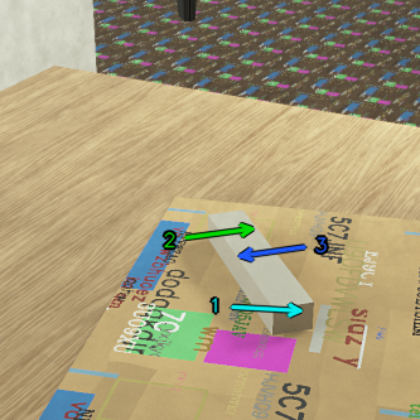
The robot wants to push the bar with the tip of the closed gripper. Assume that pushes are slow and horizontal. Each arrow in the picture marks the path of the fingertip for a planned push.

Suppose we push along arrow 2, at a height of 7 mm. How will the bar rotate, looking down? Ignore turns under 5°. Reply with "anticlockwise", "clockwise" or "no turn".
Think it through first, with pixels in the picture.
The push goes from [186, 237] to [251, 228].
In the picture, it goes mostly right.
The center of mass is at [256, 267].
The push's line passes above the center of mass.
Pushing right, above the center of mass, turns it clockwise.
Answer: clockwise
